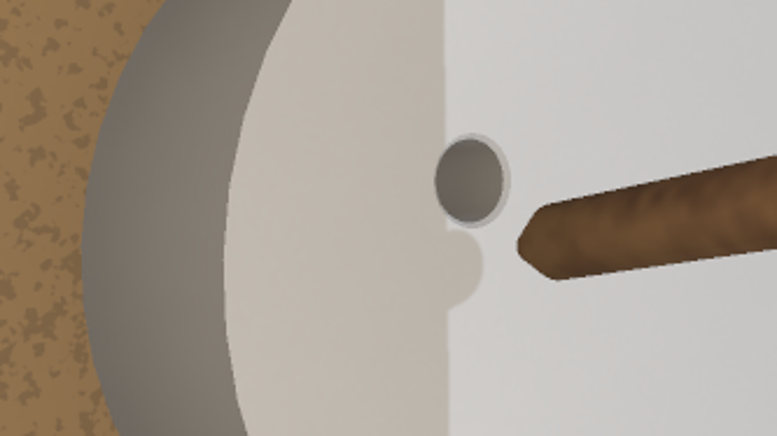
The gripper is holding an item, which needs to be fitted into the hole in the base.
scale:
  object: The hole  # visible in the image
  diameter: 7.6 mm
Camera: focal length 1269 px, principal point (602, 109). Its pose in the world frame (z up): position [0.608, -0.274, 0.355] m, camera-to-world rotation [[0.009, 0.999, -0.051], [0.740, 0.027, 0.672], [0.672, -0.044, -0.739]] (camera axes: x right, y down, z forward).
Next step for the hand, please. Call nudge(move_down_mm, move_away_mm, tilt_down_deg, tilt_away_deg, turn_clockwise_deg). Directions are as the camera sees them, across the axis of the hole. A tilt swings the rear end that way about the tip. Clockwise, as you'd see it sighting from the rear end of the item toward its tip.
nudge(-5.7, -0.7, 8, 1, 0)
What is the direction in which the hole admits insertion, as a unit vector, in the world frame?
[0.00, 0.00, -1.00]
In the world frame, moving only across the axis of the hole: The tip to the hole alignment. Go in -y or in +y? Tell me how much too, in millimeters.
-y, 0.4 mm
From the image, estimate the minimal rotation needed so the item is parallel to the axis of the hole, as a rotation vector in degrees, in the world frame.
[0, 8, 0]
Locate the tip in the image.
(527, 246)
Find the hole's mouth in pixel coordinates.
(473, 180)
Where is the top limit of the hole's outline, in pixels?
(475, 138)
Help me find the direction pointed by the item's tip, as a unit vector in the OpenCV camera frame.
[-0.66, 0.19, 0.72]
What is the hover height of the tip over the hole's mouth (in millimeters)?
7.2 mm
